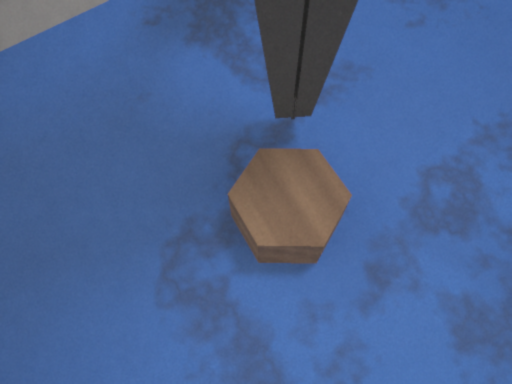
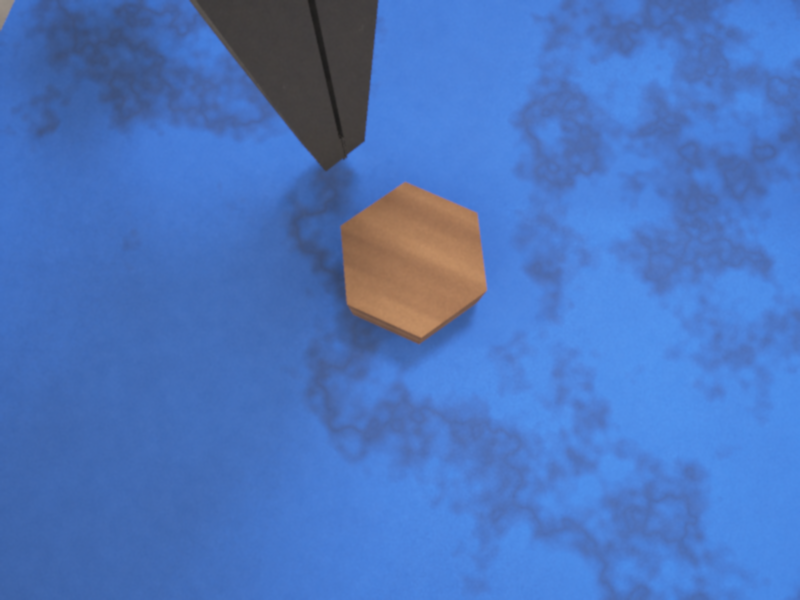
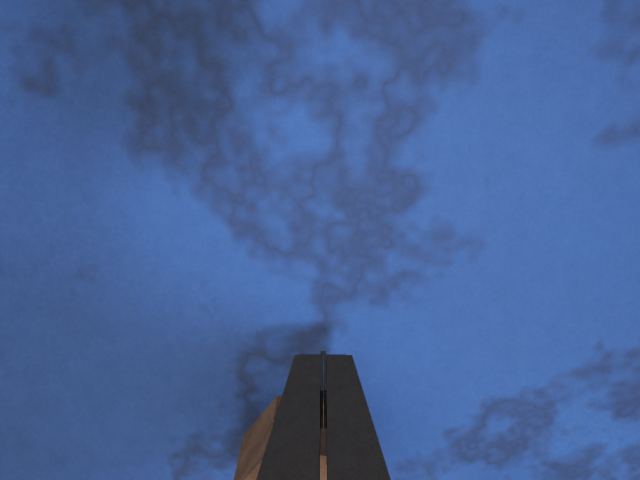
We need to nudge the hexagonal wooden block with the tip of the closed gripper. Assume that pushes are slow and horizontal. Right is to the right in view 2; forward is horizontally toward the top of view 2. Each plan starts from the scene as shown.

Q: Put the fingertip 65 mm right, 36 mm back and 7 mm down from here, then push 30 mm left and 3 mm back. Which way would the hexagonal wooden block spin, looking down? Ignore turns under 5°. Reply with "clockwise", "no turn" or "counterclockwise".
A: no turn

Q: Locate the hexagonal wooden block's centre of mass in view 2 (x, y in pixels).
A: (412, 266)

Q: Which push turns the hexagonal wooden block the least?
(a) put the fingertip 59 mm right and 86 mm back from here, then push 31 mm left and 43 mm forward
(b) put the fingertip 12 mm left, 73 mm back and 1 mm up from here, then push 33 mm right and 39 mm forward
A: (a)

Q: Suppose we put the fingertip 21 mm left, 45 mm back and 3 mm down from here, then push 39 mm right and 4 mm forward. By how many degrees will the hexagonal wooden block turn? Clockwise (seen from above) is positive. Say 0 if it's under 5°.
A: 0

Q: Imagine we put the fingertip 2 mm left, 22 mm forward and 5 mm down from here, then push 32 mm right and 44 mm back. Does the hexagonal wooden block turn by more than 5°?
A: Yes.

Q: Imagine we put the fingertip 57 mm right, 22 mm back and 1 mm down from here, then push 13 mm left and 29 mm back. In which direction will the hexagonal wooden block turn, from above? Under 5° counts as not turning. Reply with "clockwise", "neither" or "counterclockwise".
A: clockwise

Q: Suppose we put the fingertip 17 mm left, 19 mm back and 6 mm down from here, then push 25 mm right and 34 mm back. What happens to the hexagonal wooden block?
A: It slides, and turns counterclockwise by about 20° (seen from above).

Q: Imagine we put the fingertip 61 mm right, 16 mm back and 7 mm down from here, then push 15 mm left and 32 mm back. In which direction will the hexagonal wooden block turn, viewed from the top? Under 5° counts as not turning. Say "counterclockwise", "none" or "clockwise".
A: clockwise

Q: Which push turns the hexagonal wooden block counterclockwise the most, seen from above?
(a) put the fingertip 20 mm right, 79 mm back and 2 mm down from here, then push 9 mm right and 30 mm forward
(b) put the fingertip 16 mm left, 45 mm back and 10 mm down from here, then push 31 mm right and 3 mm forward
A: (a)
